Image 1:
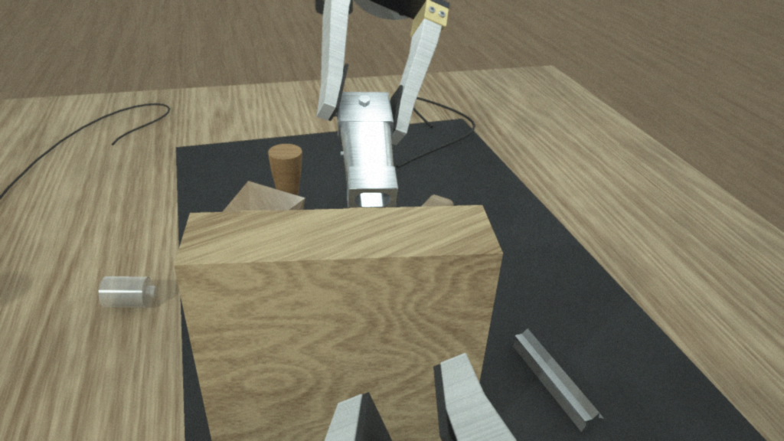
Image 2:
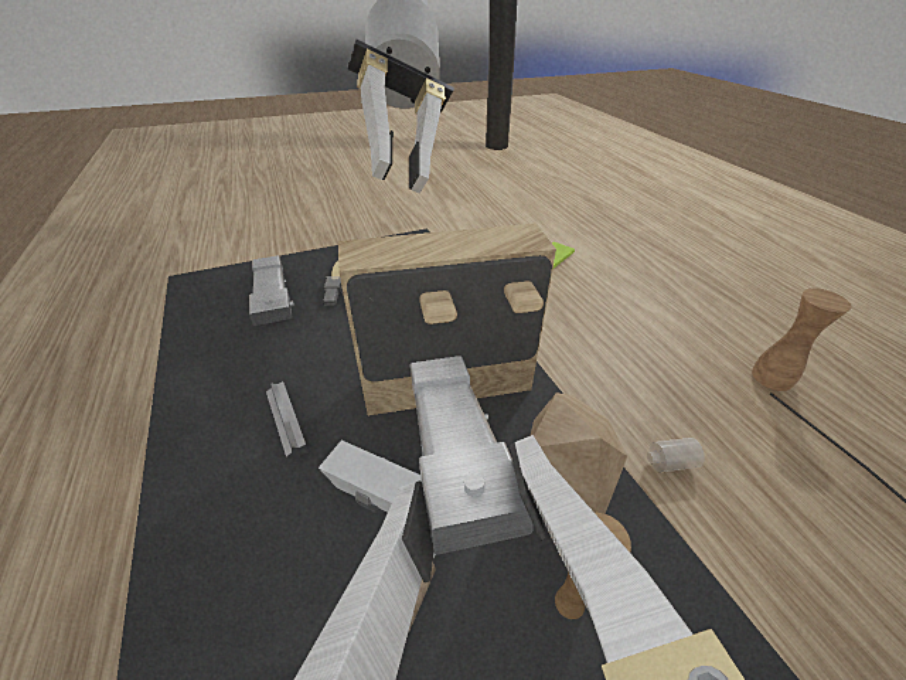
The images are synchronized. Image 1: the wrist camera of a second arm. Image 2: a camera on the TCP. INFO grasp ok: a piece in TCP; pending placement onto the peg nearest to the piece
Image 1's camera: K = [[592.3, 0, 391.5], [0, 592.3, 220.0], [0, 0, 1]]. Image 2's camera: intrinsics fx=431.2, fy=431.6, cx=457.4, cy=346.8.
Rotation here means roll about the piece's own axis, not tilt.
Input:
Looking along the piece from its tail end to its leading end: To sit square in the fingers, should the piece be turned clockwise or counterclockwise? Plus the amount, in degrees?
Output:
21 degrees counterclockwise
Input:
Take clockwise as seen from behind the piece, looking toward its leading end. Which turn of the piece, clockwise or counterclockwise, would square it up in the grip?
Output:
Counterclockwise
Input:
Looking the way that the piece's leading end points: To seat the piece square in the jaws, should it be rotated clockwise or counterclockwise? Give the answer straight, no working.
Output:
Counterclockwise
